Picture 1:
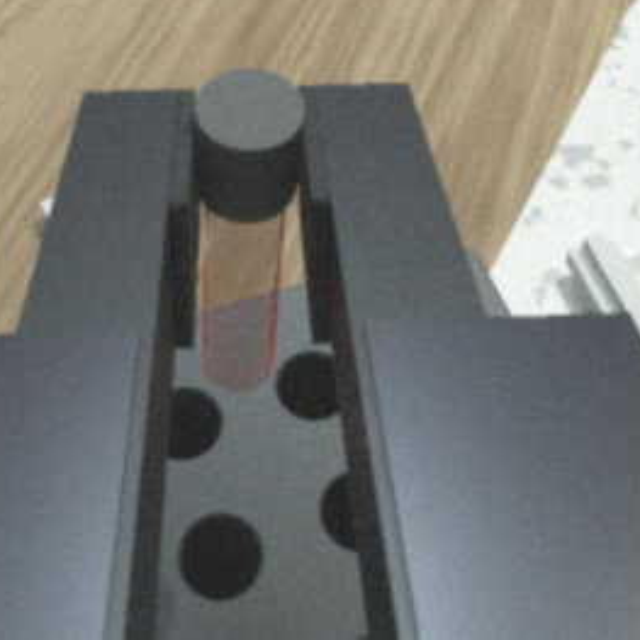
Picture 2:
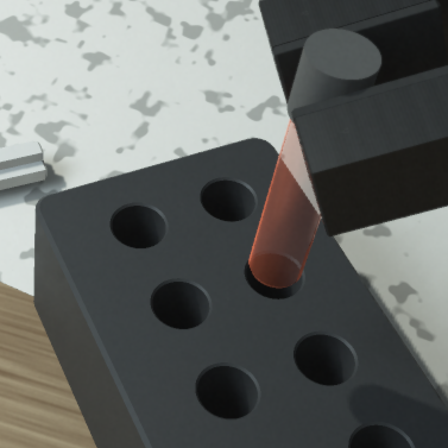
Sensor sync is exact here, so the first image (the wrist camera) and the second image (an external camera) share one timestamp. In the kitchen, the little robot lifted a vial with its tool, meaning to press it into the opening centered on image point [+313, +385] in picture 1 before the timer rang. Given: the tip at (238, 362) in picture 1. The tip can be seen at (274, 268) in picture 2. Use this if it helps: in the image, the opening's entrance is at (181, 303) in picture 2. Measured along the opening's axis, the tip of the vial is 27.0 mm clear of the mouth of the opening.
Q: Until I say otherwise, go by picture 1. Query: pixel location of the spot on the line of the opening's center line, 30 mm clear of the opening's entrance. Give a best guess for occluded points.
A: (317, 270)
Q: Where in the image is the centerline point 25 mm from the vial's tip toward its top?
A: (243, 255)
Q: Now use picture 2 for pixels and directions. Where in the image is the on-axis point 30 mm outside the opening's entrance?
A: (197, 212)
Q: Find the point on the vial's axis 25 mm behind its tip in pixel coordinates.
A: (304, 175)
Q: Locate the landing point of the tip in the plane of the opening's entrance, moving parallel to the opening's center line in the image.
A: (252, 348)
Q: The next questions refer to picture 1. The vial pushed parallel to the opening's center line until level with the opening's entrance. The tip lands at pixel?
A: (242, 462)
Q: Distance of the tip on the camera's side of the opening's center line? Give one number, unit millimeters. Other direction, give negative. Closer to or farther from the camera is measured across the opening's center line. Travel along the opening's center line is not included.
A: 13
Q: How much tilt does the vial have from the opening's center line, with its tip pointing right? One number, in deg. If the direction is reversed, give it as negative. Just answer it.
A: -3
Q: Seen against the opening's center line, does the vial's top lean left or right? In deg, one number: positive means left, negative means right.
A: -3
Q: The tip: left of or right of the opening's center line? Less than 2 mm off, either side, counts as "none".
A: left
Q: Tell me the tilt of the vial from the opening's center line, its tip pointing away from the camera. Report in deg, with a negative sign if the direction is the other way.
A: 3
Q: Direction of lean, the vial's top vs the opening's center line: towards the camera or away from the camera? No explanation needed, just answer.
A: towards
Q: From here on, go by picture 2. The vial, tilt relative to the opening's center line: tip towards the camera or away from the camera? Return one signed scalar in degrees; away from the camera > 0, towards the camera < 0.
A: -4
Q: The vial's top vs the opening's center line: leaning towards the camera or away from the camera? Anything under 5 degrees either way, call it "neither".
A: neither
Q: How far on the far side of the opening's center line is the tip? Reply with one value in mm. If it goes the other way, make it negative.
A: -6
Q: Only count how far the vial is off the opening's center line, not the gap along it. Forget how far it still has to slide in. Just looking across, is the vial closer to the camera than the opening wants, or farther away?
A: closer
